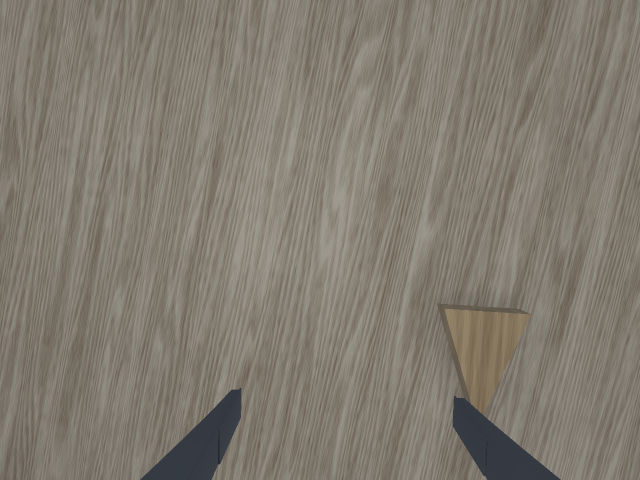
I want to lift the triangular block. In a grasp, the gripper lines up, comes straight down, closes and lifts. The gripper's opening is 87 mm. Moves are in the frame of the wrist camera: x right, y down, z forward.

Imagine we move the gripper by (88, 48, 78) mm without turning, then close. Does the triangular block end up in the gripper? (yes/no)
yes

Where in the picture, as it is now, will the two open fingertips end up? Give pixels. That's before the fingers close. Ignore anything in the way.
(406, 418) and (543, 423)

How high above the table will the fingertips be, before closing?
9 mm
